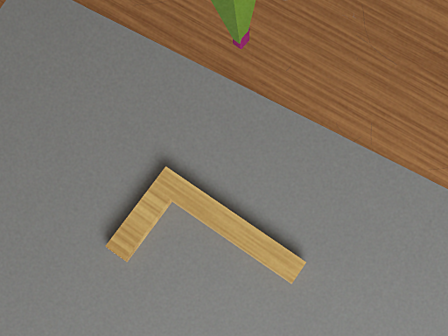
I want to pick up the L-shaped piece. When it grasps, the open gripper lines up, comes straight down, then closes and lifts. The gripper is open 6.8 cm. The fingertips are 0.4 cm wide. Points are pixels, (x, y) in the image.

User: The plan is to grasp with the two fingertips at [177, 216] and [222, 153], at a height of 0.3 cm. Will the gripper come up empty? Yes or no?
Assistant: No
